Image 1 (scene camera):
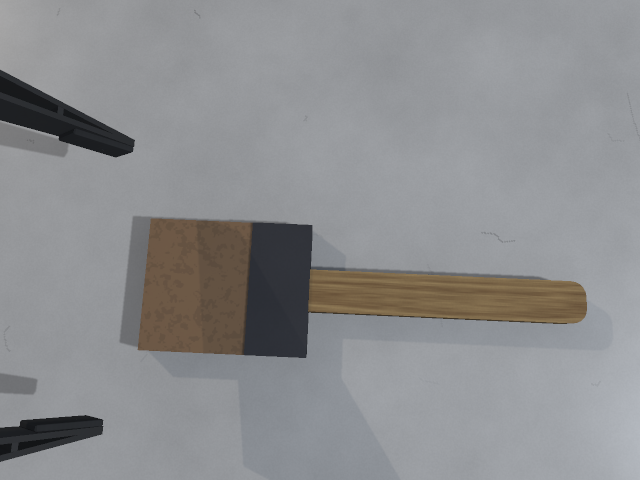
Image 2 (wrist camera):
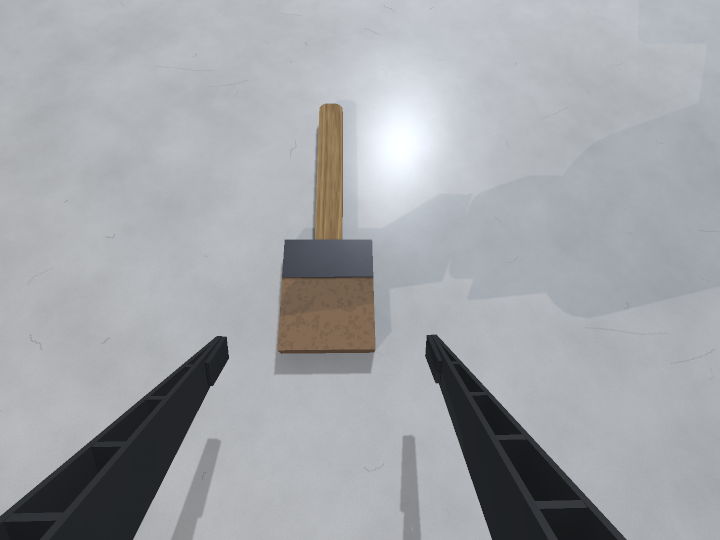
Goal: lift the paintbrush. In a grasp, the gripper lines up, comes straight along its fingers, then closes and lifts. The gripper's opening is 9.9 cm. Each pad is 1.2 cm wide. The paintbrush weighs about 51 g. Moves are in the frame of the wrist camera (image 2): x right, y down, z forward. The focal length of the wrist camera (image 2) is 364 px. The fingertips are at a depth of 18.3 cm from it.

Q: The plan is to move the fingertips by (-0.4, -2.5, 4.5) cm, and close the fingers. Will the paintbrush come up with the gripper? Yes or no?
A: Yes

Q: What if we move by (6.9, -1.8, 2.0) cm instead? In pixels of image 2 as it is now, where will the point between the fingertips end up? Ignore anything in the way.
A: (454, 305)
